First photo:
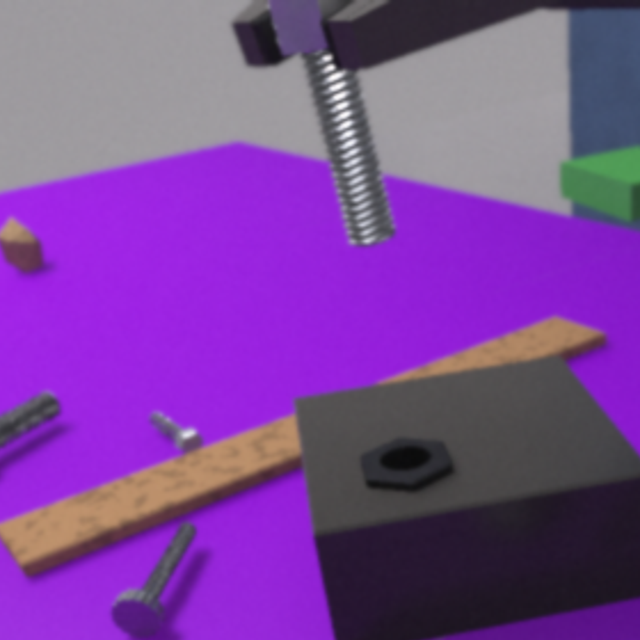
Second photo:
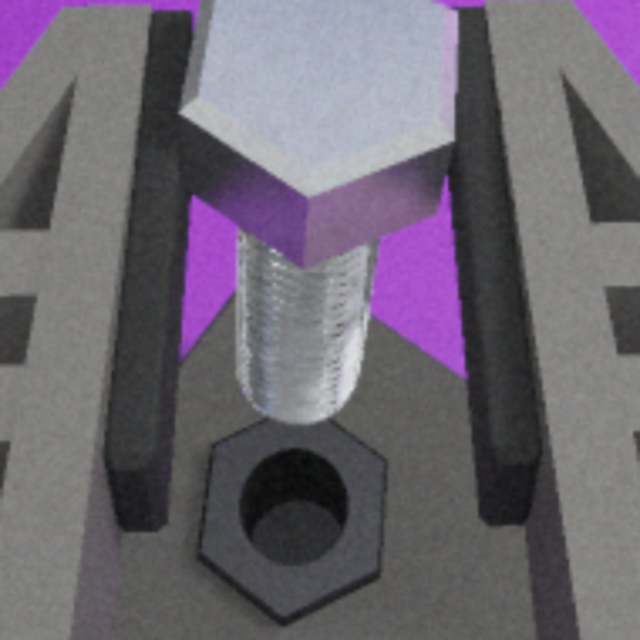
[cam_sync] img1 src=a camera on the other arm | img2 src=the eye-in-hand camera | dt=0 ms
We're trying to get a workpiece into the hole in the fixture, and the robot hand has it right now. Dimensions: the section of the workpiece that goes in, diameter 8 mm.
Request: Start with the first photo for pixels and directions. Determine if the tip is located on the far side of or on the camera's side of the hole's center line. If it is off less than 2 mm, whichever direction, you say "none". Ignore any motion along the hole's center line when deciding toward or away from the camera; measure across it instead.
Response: none
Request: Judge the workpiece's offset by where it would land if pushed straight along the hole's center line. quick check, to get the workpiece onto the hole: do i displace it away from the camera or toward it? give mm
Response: toward the camera, 0.8 mm
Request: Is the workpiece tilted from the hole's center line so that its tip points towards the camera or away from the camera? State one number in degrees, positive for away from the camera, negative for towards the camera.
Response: 1.7
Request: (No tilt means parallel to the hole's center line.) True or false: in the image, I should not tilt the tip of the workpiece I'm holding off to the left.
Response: False
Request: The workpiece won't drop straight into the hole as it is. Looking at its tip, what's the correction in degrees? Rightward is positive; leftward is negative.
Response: -6.4°
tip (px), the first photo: [372, 238]
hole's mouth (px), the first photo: [405, 458]
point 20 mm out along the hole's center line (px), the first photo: [391, 354]
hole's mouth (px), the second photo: [294, 505]
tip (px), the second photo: [297, 368]
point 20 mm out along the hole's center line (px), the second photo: [289, 445]
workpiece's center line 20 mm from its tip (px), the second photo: [310, 218]
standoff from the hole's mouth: 39.4 mm
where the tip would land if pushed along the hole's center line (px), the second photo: [305, 507]
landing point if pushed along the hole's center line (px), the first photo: [402, 456]
